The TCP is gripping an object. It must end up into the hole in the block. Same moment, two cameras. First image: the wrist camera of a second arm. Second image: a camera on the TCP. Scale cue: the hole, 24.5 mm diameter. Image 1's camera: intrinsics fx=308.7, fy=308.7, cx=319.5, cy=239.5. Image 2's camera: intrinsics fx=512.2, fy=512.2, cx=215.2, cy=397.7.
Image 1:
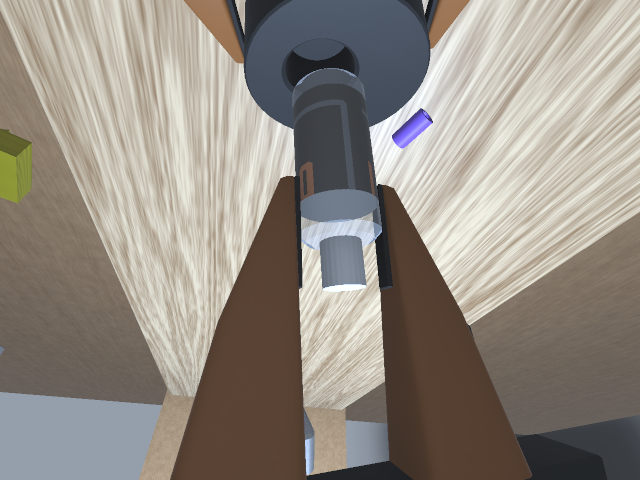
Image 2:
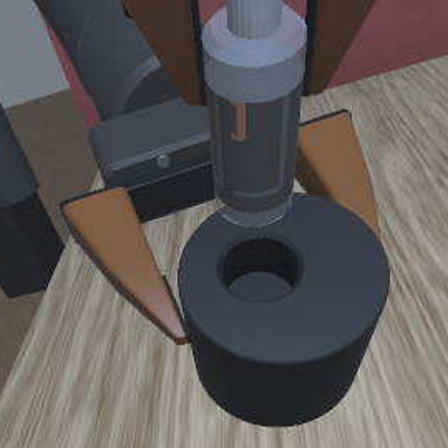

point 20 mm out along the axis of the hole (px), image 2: (260, 220)
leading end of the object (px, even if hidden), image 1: (327, 92)
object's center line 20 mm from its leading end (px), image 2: (253, 142)
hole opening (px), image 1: (320, 73)
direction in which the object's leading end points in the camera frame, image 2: [0.07, 0.42, 0.91]
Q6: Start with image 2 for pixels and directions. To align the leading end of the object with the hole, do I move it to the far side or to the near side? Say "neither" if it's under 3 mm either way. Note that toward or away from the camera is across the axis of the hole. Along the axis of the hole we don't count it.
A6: near side
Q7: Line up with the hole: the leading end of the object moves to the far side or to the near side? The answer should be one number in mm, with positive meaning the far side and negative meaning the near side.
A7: -9.5
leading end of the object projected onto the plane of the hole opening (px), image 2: (253, 242)
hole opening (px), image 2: (260, 266)
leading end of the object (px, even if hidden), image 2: (253, 202)
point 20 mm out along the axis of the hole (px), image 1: (323, 122)
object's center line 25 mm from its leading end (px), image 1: (333, 164)
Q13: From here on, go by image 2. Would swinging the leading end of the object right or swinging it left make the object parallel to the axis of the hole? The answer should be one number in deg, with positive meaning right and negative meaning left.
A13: 0
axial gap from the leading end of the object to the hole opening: 16.8 mm
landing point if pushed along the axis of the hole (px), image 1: (324, 49)
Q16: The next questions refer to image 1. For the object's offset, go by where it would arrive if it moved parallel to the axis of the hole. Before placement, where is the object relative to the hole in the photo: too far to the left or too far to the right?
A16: It's too far to the right.
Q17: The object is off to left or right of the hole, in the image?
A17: Right
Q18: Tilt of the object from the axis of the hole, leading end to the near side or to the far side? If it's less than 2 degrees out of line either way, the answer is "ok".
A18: ok
